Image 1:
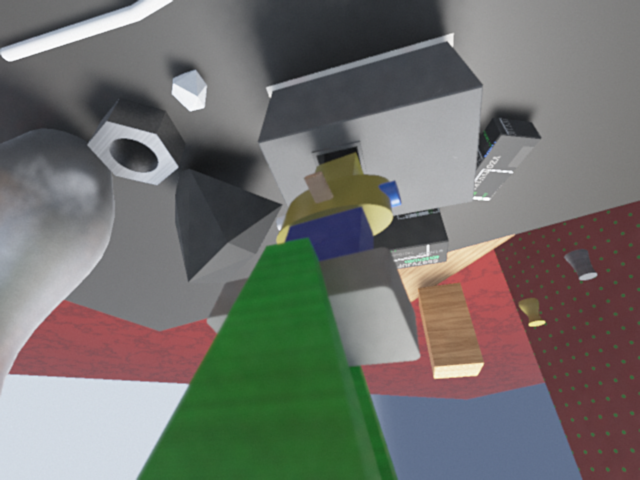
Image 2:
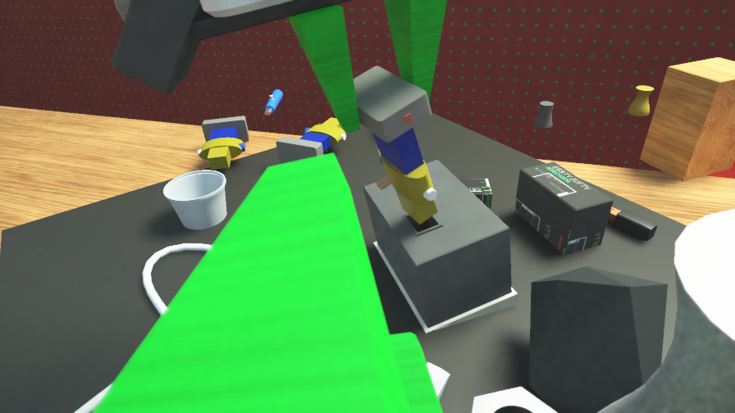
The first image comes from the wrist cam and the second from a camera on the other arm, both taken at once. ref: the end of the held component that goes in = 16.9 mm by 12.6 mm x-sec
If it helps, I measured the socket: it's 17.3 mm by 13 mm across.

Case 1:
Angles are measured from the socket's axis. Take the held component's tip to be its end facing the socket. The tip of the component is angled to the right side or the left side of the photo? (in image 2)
It is angled to the right side.

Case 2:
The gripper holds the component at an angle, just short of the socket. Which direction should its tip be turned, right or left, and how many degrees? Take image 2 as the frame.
Left, 7 degrees

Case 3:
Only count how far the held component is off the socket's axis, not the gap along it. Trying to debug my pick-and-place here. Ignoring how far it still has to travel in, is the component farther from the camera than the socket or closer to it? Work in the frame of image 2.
Farther

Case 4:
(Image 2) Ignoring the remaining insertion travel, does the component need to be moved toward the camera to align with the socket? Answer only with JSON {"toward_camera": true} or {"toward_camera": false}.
{"toward_camera": true}

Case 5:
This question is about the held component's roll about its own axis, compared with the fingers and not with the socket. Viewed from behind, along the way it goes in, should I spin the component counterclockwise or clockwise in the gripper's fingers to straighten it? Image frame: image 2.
clockwise

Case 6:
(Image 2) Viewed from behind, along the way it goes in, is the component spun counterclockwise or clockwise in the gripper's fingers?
counterclockwise

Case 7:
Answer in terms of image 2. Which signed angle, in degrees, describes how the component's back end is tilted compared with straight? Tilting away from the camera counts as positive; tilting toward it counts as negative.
-7°

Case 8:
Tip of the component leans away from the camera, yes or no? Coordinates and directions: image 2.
Yes

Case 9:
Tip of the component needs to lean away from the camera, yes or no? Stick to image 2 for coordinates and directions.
No

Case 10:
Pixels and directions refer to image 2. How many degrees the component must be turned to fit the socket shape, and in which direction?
9° clockwise
